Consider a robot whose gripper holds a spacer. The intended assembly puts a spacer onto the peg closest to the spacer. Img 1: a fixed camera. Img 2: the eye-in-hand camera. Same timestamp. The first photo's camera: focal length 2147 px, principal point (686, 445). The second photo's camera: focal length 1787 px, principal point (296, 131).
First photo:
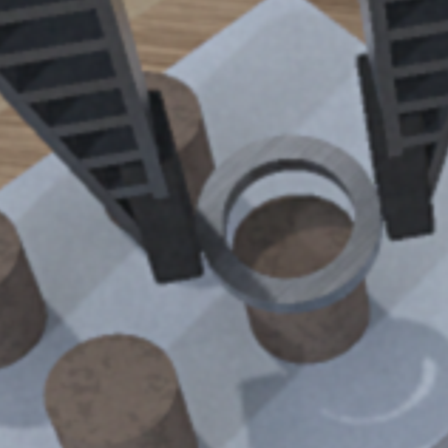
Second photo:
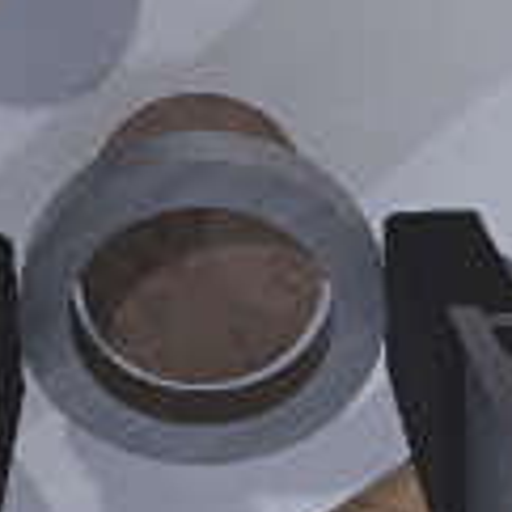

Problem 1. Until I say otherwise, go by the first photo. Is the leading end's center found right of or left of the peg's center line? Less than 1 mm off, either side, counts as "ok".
ok

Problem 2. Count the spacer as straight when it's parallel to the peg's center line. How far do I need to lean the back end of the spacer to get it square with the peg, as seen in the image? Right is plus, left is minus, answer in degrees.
2°

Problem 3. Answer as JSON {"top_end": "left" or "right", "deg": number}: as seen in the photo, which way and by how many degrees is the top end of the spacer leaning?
{"top_end": "left", "deg": 2}

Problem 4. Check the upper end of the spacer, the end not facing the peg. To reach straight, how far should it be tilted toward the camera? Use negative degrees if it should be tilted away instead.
-14°

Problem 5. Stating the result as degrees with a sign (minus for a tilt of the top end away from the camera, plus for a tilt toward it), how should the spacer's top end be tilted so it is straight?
-14°

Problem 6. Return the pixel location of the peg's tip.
(295, 243)

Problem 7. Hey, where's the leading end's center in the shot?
(292, 230)

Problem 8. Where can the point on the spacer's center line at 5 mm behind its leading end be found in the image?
(288, 218)

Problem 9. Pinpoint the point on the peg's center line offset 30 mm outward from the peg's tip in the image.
(271, 134)

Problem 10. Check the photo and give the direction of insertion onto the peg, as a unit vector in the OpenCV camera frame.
[-0.03, 0.52, 0.85]

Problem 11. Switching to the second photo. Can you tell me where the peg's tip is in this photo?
(202, 271)

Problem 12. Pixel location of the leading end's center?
(203, 286)

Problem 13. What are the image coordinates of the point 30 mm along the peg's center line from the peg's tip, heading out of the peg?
(209, 407)

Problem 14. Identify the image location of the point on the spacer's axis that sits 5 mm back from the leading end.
(202, 318)

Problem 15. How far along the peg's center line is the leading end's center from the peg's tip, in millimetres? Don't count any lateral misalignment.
3.9 mm

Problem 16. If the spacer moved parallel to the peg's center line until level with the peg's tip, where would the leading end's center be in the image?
(202, 271)

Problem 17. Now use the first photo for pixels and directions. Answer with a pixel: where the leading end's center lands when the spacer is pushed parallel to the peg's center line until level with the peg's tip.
(295, 243)

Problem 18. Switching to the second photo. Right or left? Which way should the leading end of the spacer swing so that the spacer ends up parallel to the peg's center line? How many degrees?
2° left

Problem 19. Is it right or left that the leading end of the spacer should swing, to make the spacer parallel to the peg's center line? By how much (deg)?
2° left

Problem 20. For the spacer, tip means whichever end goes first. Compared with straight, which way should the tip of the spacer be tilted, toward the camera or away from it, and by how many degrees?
Away from the camera, 14°
